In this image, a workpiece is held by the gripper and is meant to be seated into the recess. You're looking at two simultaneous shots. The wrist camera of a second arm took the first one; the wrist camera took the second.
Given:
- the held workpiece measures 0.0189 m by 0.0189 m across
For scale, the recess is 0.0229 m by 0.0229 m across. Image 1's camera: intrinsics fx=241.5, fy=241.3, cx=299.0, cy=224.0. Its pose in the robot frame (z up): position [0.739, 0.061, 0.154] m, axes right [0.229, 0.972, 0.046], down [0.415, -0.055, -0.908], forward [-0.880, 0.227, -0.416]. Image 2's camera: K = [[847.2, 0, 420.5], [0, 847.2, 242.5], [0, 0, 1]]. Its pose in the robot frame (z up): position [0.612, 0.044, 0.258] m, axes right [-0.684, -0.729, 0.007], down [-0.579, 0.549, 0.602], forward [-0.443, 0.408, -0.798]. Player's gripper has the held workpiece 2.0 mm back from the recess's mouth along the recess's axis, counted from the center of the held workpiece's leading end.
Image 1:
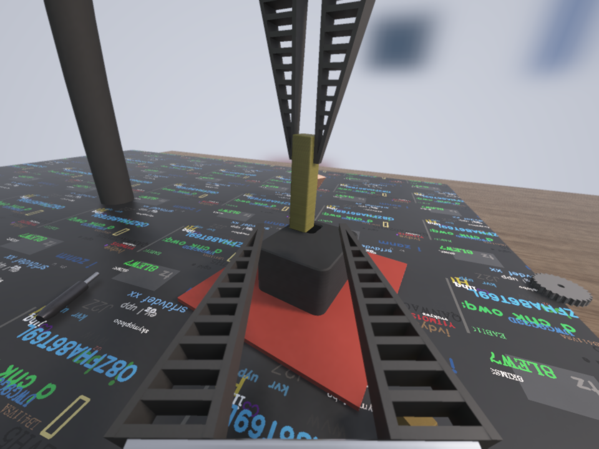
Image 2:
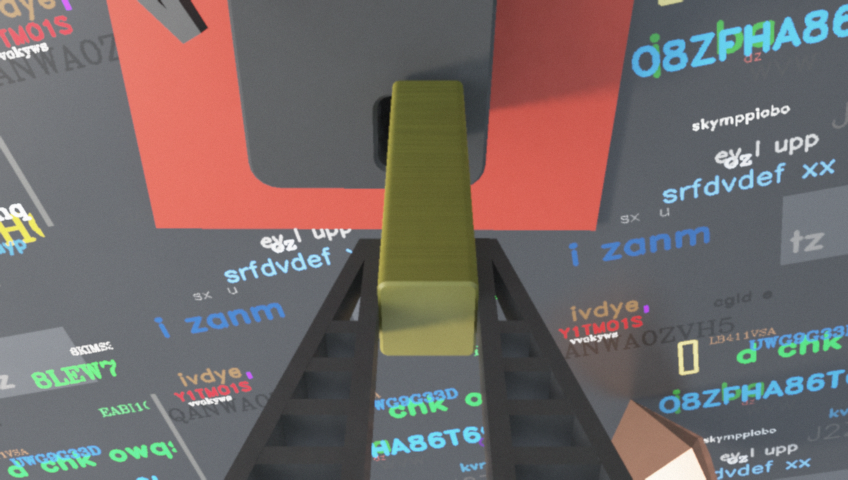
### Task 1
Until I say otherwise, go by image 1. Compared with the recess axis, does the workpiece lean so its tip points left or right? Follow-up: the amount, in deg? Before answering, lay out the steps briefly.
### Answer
Tip at (301, 227)
50 mm back along its center line: (304, 177)
If it were straight, that would be at (304, 177)
The difference has a component of 0.3 px right
At about 1.1 px/mm, that's 0.3 / 1.1 = 0.3 mm
Its rear end leans asin(0.3 / 50) = 0° that way
Answer: 0°
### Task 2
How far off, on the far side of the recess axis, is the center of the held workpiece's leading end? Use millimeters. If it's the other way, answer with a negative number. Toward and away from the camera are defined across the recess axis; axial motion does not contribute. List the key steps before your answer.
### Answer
Image 1: tip at (301, 227), recess at (307, 226)
Image 2: tip at (427, 111), recess at (418, 134)
Let g be the gap along the axis, d the offset away from image 1's camera, and s the offset to the right in image 1
s ≈ -6.3 mm
In image 1 it looks -0.9 mm out along the axis: 0.91 g + 0.42 d + 0.01 s = -0.9
In image 2 it looks -6.4 mm out along the axis: 0.5 g + 0.77 d + 0.39 s = -6.4
Solving: g = 2.1 mm, d = -6.5 mm
Answer: -6.5
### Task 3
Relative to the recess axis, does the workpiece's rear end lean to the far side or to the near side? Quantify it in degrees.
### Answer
Near side, 1°
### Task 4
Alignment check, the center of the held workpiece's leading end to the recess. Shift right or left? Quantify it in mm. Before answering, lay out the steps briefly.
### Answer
Tip at (301, 227), recess at (307, 226)
Gap along the axis ≈ 2.0 mm
Pushed straight in, it lands at (301, 229)
Its miss has a component of 6.3 px left
Scale that way ≈ 0.99 px/mm
Offset = 6.3 / 0.99 = 6.4 mm
Answer: Right, 6.4 mm
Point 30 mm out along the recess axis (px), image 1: (309, 198)
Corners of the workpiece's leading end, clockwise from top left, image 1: (289, 228), (298, 221), (313, 226), (305, 232)
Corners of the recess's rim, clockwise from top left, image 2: (376, 98), (460, 98), (457, 169), (378, 169)
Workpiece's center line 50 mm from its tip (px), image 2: (427, 213)
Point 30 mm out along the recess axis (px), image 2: (418, 194)
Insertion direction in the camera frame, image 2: [-0.01, -0.60, 0.80]
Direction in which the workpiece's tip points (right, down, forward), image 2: [0.01, -0.59, 0.81]
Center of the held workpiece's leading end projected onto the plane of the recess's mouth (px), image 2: (427, 107)
